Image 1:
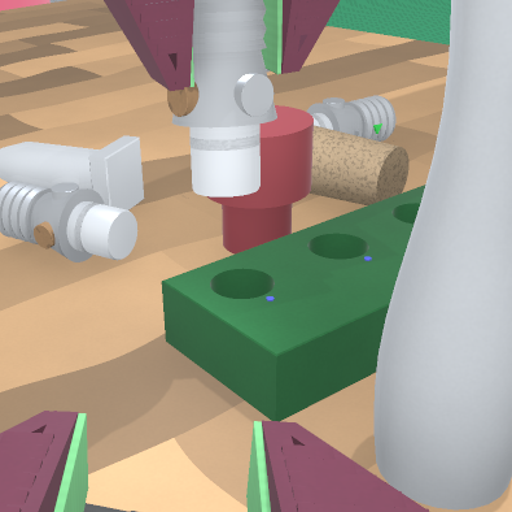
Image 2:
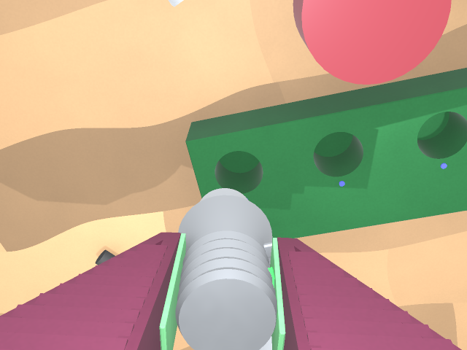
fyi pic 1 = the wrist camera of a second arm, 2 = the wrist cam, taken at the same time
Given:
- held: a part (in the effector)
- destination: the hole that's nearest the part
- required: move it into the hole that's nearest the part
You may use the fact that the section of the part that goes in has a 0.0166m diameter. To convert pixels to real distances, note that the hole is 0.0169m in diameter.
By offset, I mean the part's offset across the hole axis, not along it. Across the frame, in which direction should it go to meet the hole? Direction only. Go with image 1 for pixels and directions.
right
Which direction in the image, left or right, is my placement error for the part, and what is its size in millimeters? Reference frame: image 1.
Left, 4 mm
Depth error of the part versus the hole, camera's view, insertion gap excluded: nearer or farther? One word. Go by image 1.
nearer
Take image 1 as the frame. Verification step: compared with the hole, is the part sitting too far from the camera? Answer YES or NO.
NO
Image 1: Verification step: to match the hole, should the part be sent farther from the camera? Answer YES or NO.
YES
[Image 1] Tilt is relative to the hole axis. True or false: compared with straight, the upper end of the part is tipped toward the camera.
False
